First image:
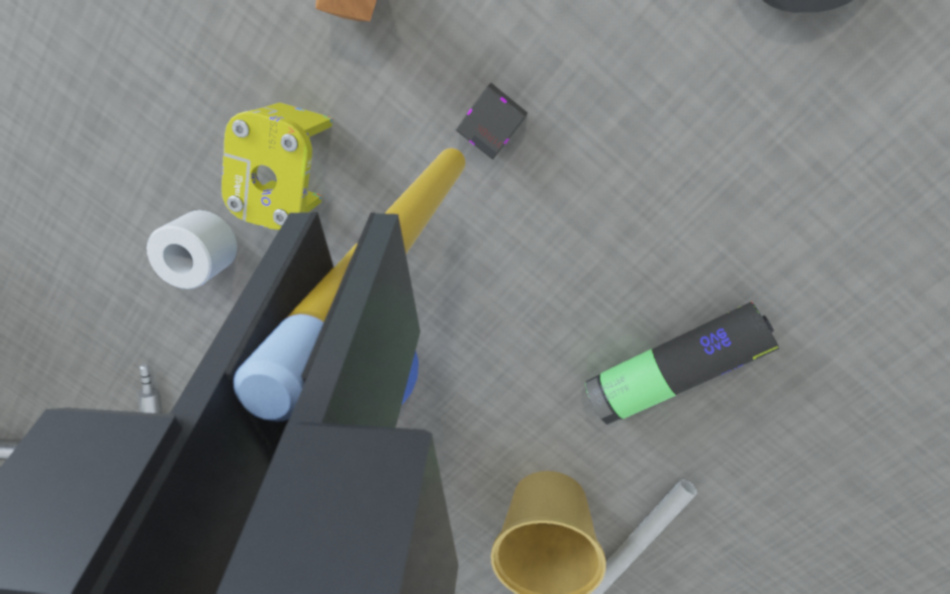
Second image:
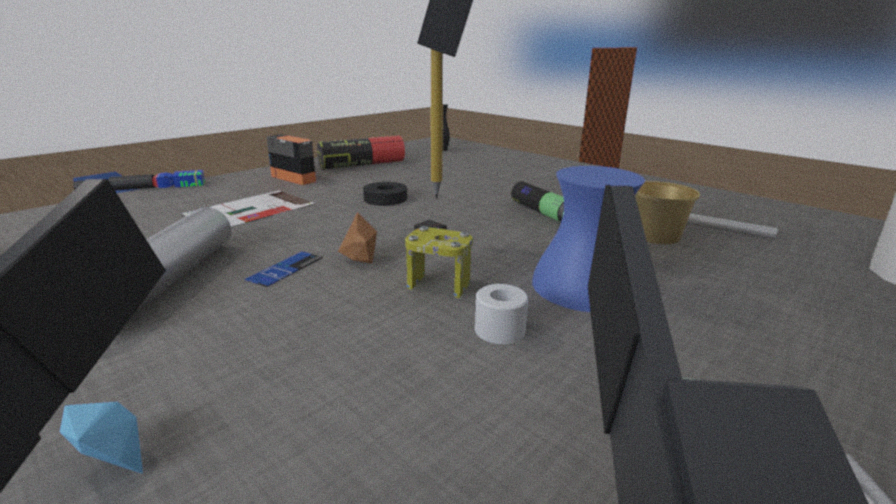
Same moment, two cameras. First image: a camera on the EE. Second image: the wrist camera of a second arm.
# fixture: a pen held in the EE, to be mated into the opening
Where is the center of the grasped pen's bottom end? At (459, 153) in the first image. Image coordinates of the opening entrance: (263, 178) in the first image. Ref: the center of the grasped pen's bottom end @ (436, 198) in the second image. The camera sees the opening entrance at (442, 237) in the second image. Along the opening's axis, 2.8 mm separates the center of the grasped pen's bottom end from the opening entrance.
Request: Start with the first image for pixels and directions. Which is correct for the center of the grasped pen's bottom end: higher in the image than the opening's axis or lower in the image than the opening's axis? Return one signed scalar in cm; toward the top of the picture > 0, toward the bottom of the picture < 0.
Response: 1.0
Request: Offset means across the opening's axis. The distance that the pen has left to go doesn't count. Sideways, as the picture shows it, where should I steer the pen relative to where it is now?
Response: Further left
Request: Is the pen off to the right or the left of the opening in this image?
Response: The right
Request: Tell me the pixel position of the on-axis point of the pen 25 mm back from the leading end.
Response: (442, 173)
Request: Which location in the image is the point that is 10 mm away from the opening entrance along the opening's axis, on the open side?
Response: (248, 186)
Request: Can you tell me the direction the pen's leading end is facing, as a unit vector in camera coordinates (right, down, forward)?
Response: [0.14, -0.42, 0.90]
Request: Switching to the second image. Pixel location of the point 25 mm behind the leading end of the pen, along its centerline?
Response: (436, 160)
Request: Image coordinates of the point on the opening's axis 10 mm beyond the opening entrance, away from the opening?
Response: (442, 220)
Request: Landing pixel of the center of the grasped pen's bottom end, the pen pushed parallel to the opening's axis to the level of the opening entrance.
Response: (436, 202)
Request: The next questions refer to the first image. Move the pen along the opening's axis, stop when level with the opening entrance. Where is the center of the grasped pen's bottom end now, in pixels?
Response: (460, 151)
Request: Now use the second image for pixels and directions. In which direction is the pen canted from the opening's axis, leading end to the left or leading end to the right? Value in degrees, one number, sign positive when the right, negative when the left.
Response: 0
